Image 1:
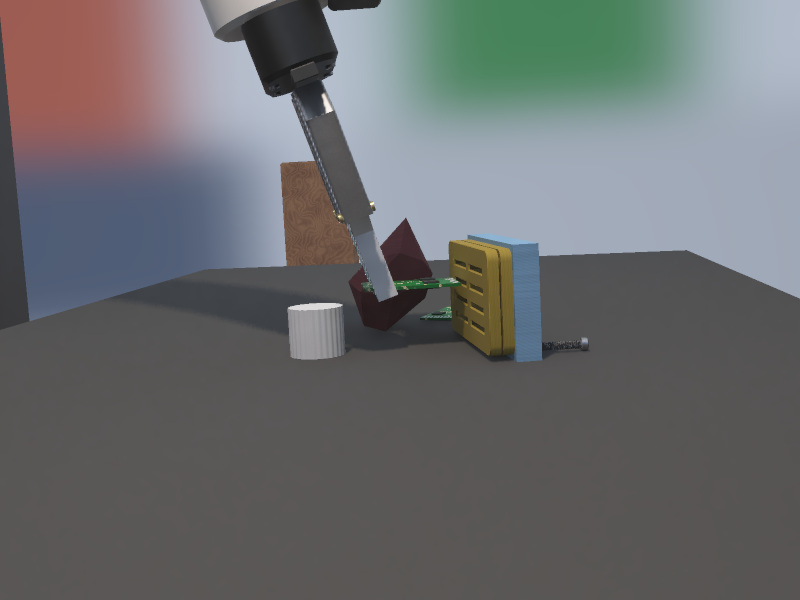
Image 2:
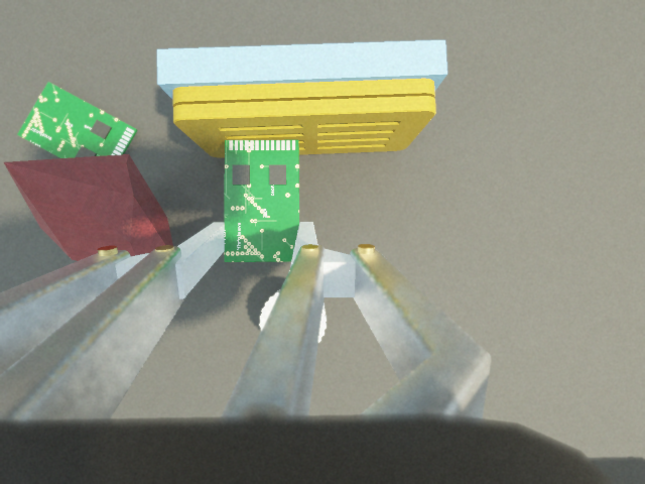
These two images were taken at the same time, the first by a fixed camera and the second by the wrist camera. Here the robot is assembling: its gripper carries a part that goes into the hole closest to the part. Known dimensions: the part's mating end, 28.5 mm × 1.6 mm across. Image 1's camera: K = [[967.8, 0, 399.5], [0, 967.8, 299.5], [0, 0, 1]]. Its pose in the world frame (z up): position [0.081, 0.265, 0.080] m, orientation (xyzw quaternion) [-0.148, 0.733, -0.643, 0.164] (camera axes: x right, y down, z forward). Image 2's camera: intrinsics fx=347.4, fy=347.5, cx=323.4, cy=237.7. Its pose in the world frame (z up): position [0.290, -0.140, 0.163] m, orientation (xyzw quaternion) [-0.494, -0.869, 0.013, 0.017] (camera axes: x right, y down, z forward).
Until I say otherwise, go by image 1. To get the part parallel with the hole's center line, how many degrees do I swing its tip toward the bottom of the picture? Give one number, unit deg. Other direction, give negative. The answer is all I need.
0
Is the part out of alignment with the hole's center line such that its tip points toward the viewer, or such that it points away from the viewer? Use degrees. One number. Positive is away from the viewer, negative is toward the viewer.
-2
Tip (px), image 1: (456, 281)
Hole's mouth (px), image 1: (460, 281)
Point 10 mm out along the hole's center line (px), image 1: (440, 282)
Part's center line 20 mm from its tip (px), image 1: (416, 284)
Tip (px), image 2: (262, 140)
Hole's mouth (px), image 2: (264, 136)
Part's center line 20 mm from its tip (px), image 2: (262, 191)
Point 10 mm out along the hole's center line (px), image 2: (265, 161)
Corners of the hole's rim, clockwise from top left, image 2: (226, 136), (301, 133), (301, 135), (227, 138)
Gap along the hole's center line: 2 mm
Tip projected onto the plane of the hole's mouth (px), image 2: (261, 136)
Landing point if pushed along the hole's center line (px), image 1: (459, 281)
